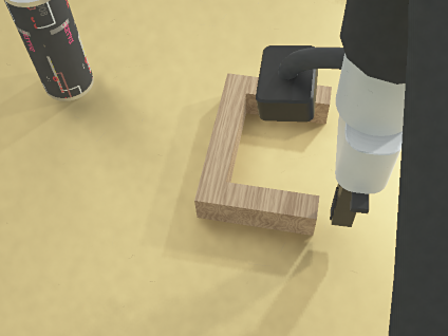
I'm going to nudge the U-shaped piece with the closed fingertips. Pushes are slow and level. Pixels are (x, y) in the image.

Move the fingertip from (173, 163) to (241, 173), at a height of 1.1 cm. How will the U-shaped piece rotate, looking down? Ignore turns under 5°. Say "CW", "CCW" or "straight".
CCW
